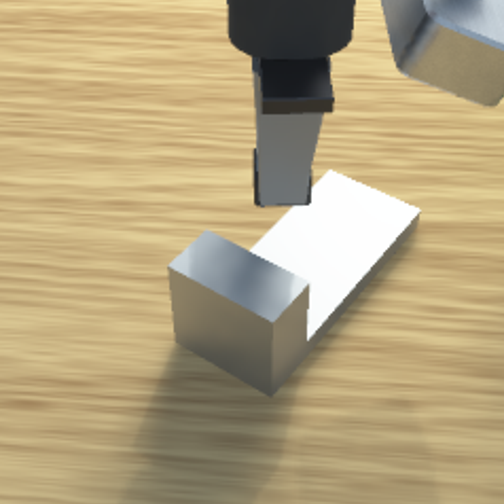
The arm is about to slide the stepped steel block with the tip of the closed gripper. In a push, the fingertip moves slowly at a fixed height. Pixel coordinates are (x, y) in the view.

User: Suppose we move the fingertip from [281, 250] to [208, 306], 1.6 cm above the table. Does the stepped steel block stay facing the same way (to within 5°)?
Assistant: No
